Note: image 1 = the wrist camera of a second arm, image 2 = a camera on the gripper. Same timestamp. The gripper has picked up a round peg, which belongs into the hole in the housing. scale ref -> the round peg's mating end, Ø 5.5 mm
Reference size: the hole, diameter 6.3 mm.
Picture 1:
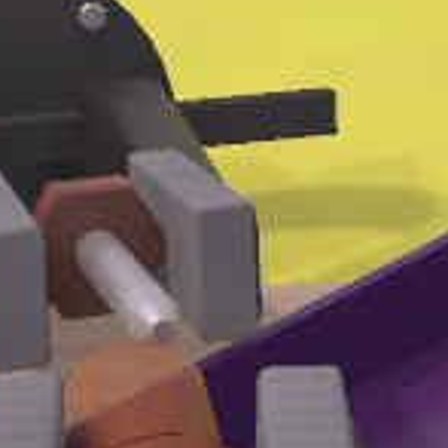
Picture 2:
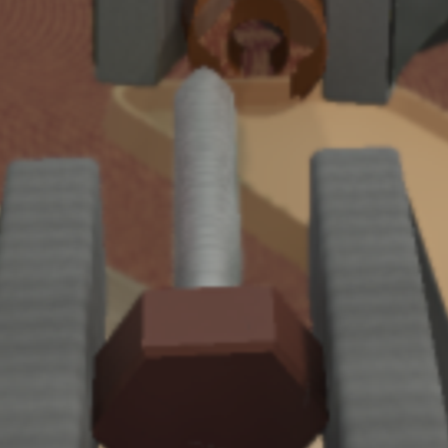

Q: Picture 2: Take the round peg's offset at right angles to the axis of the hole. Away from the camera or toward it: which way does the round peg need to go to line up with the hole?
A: toward

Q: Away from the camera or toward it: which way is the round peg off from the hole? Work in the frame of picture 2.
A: away

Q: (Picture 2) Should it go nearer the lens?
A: Yes

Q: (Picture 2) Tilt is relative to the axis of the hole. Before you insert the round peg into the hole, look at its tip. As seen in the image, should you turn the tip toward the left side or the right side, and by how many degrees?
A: The right side, 6 degrees

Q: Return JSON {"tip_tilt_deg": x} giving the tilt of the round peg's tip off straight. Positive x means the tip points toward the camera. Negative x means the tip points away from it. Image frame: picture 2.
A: {"tip_tilt_deg": 22}

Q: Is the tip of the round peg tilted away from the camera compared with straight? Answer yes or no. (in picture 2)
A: no

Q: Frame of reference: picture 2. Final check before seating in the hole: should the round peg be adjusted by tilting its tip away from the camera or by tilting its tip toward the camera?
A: It should be adjusted by tilting its tip 22° away from the camera.

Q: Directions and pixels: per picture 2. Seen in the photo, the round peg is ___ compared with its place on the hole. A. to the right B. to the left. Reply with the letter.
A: B

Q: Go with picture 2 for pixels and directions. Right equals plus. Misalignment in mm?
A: -5 mm
